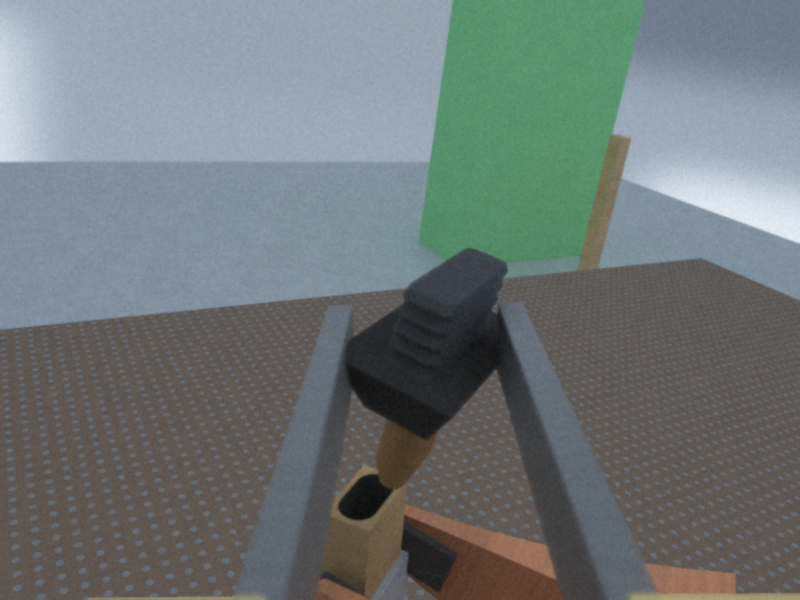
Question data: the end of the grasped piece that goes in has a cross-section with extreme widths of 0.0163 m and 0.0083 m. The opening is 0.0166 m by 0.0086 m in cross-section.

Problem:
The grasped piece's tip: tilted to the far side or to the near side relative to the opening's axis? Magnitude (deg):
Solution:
Far side, 5°

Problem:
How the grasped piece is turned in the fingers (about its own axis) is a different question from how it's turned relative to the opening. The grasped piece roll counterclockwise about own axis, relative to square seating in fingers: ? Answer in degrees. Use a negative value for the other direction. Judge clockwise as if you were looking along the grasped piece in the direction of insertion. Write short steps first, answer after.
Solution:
Across its tip, its midline runs from (386, 467) to (408, 479)
Square in the fingers, that would run from (385, 471) to (409, 476)
So it's rolled about 28° clockwise
Answer: -28

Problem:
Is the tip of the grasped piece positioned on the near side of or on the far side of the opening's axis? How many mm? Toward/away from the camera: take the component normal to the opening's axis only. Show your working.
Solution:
Tip at (397, 473), opening at (366, 495)
Gap along the axis ≈ 7.8 mm
Pushed straight in, it lands at (394, 503)
Its miss has a component of 5.3 px to the near side
Scale that way ≈ 3.04 px/mm
Offset = 5.3 / 3.04 = 1.7 mm
Answer: Near side, 1.7 mm

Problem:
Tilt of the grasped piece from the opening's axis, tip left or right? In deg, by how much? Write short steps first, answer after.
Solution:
Tip at (397, 473)
30 mm back along its center line: (435, 354)
If it were straight, that would be at (409, 344)
The difference has a component of 26.4 px right
At about 5.25 px/mm, that's 26.4 / 5.25 = 5.0 mm
Its tail end leans asin(5.0 / 30) = 10° that way, so its tip points left
Answer: Left, 10°

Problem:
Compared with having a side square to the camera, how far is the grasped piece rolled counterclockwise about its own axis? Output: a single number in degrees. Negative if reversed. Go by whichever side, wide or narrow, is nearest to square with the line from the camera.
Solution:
-16

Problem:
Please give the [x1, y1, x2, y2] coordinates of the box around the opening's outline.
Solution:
[337, 473, 394, 520]

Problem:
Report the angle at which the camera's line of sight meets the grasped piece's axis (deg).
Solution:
50°

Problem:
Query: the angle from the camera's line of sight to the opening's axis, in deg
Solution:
52°

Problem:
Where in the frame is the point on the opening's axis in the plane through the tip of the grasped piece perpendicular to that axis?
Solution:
(369, 465)
